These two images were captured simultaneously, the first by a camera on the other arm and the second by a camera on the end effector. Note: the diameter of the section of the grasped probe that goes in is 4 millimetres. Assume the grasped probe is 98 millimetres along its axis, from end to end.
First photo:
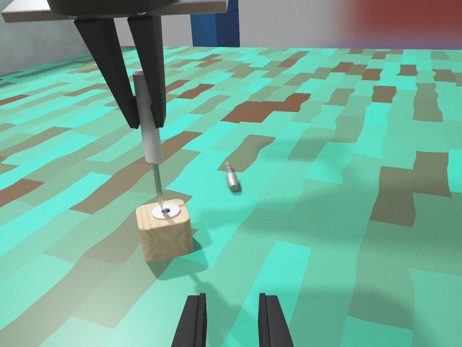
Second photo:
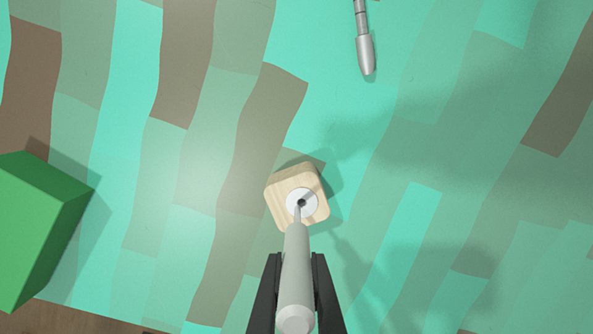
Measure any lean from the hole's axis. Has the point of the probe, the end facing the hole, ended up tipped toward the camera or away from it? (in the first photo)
Toward the camera

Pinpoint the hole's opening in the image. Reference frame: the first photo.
[165, 210]

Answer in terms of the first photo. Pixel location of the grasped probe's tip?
[161, 209]

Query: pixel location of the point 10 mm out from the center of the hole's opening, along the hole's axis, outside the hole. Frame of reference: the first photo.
[164, 198]

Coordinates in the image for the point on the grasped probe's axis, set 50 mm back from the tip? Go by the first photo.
[152, 143]

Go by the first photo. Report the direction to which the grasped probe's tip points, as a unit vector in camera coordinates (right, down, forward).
[0.06, 0.91, 0.41]

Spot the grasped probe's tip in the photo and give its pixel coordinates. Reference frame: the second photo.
[297, 204]

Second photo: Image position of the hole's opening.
[301, 203]

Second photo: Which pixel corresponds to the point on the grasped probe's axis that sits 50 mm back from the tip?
[296, 244]

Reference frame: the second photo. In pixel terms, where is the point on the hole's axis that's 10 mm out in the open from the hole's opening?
[302, 209]

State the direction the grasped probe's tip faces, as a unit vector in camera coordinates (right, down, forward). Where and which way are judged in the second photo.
[0.01, -0.22, 0.97]

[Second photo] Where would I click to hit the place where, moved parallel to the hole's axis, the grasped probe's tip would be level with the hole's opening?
[297, 203]

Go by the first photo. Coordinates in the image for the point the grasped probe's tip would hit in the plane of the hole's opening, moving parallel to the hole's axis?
[162, 211]

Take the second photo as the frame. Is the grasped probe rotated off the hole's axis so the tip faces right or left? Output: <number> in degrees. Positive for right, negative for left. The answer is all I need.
0
